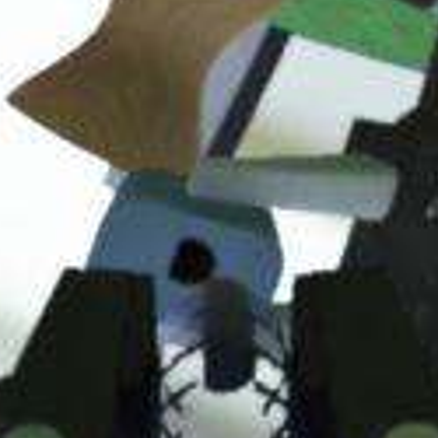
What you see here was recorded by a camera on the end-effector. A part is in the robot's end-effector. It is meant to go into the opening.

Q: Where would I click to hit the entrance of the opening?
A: [189, 262]
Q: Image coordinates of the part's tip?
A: [220, 299]
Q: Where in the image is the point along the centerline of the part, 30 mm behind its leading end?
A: [224, 409]
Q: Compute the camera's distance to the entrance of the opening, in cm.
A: 14.2 cm
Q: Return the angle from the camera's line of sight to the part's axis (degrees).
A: 23°
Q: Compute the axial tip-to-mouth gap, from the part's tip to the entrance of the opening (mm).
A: 24.8 mm
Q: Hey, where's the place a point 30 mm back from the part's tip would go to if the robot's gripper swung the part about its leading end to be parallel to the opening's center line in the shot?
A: [221, 400]
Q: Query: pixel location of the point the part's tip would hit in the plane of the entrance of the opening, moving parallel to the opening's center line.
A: [220, 246]
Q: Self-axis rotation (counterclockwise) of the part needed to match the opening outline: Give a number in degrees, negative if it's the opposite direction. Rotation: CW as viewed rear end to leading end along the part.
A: -18
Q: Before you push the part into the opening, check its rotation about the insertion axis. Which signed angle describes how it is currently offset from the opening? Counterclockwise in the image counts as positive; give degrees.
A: +18°
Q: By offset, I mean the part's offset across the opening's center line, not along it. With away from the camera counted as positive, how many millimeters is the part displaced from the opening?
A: -3.0 mm
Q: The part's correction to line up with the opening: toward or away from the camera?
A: Away
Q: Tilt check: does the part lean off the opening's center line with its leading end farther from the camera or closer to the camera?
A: Closer
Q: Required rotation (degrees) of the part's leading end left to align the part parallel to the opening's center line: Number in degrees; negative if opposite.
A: 0
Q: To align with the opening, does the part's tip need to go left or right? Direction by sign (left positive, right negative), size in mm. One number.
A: 4.5
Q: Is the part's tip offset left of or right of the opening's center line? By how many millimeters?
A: Right, 4.5 mm
